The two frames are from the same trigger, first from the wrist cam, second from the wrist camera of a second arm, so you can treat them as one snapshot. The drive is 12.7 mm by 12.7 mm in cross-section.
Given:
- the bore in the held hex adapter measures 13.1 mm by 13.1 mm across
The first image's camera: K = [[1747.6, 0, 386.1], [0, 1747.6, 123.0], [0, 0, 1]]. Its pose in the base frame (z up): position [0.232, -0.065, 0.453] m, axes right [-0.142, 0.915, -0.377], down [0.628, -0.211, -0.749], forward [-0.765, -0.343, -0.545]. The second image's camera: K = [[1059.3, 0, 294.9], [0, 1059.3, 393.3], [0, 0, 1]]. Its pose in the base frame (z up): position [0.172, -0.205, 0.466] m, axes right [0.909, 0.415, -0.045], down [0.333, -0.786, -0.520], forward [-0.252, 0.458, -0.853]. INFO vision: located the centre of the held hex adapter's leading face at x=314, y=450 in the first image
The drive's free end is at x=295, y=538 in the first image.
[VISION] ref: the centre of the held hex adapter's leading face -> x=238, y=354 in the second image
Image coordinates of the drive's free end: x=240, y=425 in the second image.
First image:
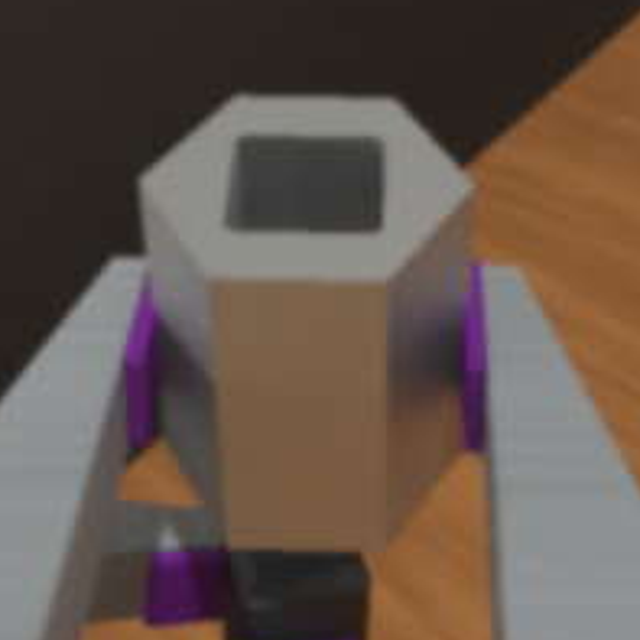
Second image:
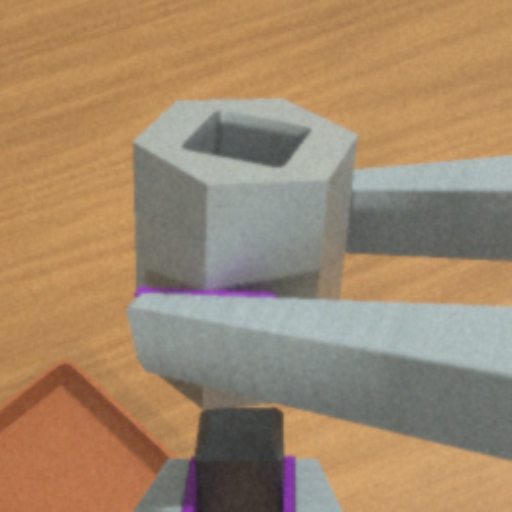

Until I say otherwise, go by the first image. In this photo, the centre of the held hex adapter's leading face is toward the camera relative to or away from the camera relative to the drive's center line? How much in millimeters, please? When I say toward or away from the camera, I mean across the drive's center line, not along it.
away, 0.4 mm
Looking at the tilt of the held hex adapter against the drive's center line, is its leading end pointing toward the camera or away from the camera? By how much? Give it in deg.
away, 5 deg
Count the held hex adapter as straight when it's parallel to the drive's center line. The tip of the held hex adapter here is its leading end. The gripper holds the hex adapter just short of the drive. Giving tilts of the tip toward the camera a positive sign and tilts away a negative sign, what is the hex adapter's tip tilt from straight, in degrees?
-5°
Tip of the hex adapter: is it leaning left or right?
Right.
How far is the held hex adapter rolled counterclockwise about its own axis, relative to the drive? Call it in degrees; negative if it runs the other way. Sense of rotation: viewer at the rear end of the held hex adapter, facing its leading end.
-17
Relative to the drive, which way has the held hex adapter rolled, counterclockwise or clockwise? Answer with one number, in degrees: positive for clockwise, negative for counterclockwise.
17
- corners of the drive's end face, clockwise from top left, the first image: x=231, y=509, x=334, y=493, x=360, y=568, x=253, y=587
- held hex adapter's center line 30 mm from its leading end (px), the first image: x=307, y=206
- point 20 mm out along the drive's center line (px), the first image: x=298, y=381
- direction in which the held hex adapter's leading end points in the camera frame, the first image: [-0.01, 0.80, 0.60]
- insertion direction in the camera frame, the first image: [-0.04, 0.85, 0.53]
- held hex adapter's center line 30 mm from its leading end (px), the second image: x=247, y=157
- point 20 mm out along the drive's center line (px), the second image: x=235, y=305
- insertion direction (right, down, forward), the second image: [0.00, 0.83, 0.56]
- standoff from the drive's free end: 11.2 mm
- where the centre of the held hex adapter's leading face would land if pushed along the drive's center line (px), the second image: x=240, y=418
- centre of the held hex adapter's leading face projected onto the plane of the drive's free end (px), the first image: x=312, y=535
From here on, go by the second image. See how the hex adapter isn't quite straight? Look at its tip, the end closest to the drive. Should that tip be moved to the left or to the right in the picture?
Right
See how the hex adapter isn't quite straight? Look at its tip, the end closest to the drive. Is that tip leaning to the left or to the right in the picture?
Left
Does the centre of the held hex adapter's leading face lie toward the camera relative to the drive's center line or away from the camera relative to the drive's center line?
away
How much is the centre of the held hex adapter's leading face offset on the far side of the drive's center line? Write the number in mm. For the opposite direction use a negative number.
1.7
